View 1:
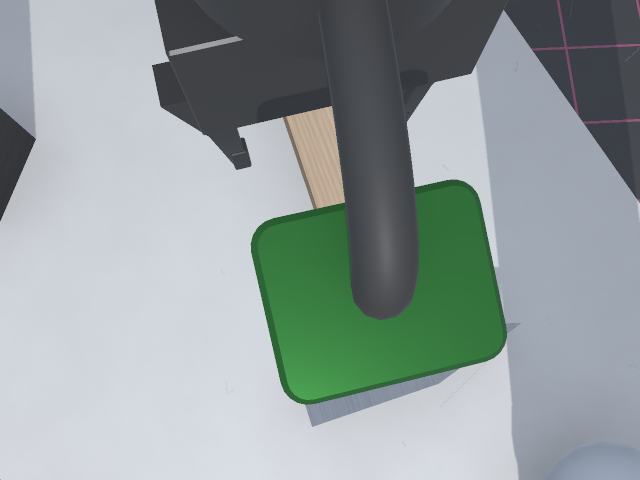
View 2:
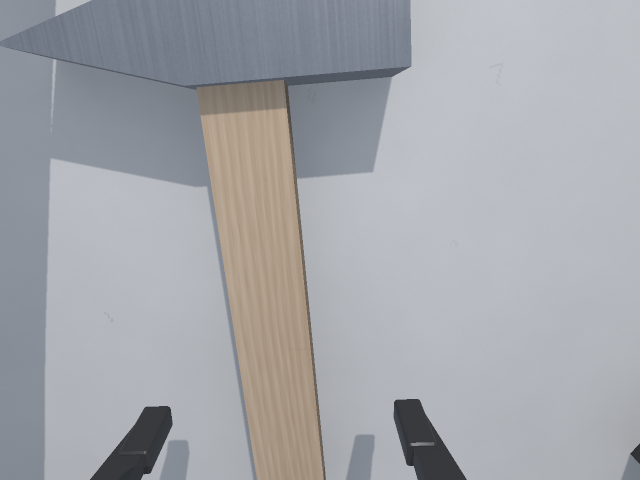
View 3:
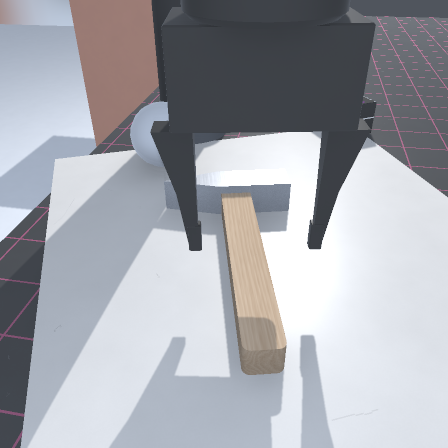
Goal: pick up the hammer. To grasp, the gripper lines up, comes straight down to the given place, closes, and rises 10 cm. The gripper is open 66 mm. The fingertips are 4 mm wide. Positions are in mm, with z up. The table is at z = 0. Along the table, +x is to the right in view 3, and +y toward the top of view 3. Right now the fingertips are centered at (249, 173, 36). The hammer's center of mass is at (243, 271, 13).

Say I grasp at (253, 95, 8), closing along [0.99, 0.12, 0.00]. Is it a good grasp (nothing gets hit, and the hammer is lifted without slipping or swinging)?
No
